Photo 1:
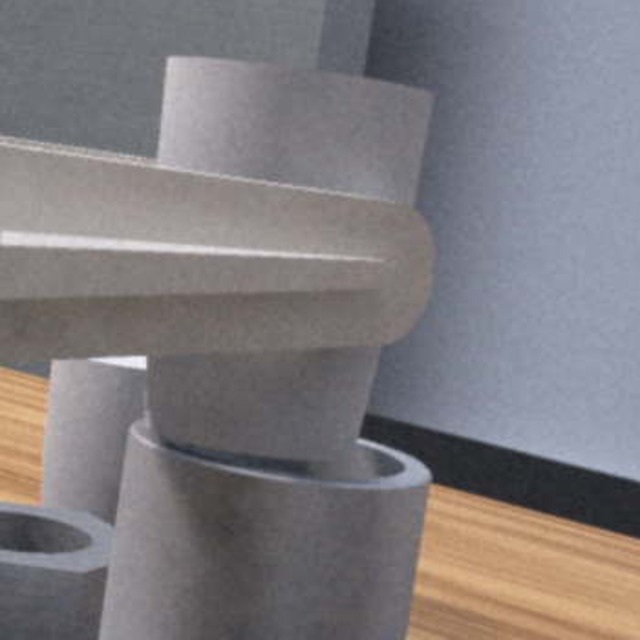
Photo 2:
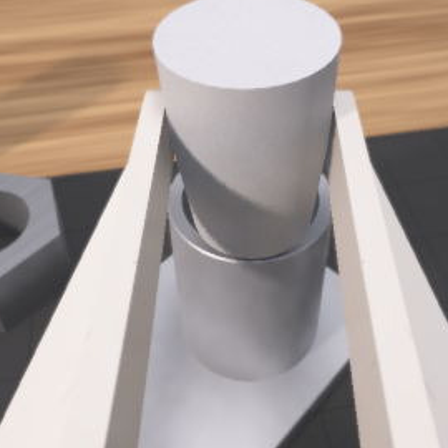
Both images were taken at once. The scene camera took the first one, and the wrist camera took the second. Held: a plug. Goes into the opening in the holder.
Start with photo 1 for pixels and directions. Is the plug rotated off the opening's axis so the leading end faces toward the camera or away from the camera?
Toward
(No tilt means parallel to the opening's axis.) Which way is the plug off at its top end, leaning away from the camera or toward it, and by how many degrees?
Away from the camera, 2°
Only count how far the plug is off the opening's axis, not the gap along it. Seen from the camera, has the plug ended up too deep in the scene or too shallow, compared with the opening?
Too shallow
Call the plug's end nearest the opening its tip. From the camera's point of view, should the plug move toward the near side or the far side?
Toward the far side.
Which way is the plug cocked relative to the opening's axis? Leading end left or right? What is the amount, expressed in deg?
0 degrees
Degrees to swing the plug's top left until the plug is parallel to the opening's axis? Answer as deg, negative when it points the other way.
0
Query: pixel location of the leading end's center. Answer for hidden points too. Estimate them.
x=249, y=438
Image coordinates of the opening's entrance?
x=280, y=447
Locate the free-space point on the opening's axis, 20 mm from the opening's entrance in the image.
x=305, y=281
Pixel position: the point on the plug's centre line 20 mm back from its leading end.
x=273, y=268
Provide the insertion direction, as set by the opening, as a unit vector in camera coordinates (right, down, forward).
[-0.15, 0.99, 0.05]
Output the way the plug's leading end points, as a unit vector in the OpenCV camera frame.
[-0.14, 0.99, 0.02]
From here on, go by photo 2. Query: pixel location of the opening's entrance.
x=250, y=195
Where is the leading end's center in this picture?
x=252, y=212
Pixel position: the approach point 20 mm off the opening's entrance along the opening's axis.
x=251, y=125
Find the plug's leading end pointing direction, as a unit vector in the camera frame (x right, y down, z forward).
[0.01, 0.77, 0.63]
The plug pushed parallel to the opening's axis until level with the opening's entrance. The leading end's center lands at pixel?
x=252, y=216
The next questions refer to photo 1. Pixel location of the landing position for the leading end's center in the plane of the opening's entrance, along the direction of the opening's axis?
x=247, y=448
